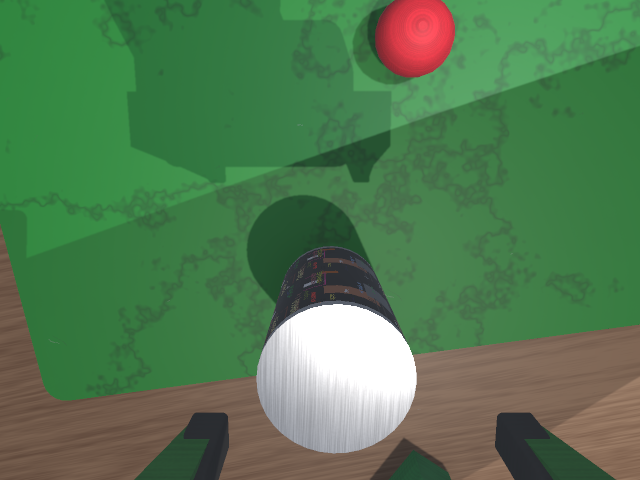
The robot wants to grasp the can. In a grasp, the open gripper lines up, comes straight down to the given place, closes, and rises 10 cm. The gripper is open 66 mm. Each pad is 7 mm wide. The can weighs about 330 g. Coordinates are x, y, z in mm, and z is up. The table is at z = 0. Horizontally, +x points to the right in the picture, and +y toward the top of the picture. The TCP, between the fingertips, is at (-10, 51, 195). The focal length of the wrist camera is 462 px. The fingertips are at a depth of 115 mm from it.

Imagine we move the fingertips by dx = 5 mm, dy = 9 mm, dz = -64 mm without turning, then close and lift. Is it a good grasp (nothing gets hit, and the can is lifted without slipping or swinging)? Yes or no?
No

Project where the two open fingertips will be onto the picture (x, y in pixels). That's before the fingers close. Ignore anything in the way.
(273, 311) and (447, 311)

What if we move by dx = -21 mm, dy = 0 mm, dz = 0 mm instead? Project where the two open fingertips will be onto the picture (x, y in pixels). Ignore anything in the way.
(146, 428) and (412, 428)

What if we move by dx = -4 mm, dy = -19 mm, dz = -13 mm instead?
(225, 463) and (459, 463)

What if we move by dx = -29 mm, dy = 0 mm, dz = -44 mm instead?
(169, 355) and (361, 355)
